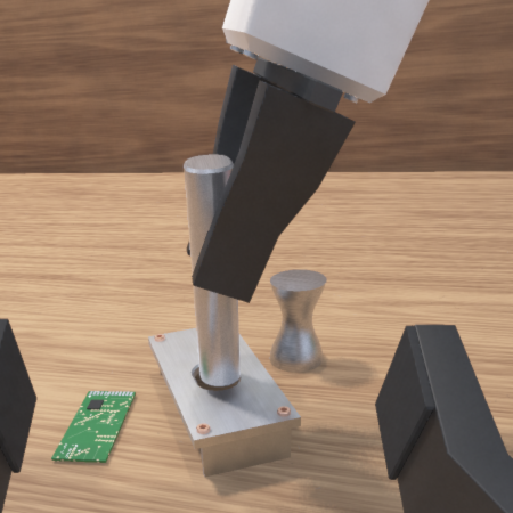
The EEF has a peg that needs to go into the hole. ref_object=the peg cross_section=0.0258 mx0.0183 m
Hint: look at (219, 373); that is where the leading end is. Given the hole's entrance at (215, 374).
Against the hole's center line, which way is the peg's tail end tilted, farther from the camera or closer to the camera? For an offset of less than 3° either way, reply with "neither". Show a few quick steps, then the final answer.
If it were straight, the peg would be seen about 60° from end-on
It's seen about 59° from end-on
Its tail end leans 60 - 59 = 1° closer to the camera, so its leading end points farther from the camera
So: neither
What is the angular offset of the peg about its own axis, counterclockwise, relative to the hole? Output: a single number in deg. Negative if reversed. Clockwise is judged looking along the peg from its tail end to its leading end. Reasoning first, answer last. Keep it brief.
Across its leading end, its midline runs from (202, 374) to (236, 371)
Matched to the hole, that would run from (203, 376) to (236, 369)
So it's rolled about 10° clockwise
So: -10
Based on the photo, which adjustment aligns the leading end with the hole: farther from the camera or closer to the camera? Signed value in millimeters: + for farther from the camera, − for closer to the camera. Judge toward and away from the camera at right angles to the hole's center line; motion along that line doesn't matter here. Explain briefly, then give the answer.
Leading end at (219, 373), hole at (215, 374)
Gap along the axis ≈ 4.7 mm
Pushed straight in, it lands at (220, 381)
Its miss has a component of 7.4 px closer to the camera
Scale that way ≈ 1.08 px/mm
Offset = 7.4 / 1.08 = 6.9 mm
So: 6.9
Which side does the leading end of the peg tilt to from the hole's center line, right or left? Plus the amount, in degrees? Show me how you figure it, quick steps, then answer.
Leading end at (219, 373)
50 mm back along its center line: (214, 269)
If it were straight, that would be at (213, 268)
The difference has a component of 0.7 px right
At about 2.41 px/mm, that's 0.7 / 2.41 = 0.3 mm
Its tail end leans asin(0.3 / 50) = 0° that way
So: 0°
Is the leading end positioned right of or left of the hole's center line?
right
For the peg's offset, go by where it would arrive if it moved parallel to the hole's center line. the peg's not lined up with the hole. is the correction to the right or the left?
to the left
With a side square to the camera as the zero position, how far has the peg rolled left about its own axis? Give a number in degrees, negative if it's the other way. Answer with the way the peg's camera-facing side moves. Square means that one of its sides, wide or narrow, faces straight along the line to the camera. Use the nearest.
-4
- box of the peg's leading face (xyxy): [201, 360, 237, 386]
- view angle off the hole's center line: 60°
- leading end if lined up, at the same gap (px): (215, 366)
